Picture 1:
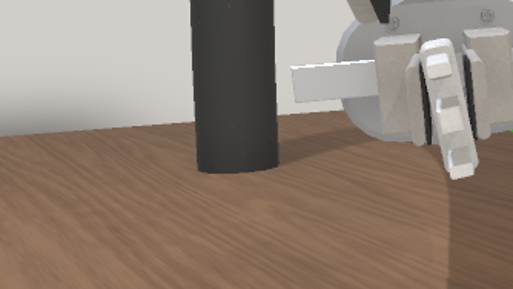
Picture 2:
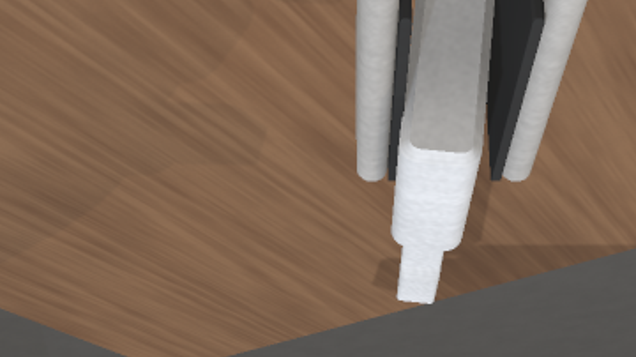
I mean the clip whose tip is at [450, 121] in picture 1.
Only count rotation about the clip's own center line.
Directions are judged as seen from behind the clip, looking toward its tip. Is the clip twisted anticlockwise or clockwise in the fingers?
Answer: Clockwise

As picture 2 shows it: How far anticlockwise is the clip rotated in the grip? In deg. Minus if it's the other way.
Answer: -6.8

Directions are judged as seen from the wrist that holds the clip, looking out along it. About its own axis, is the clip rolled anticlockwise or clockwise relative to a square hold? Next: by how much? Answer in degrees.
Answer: Clockwise, 6.8°
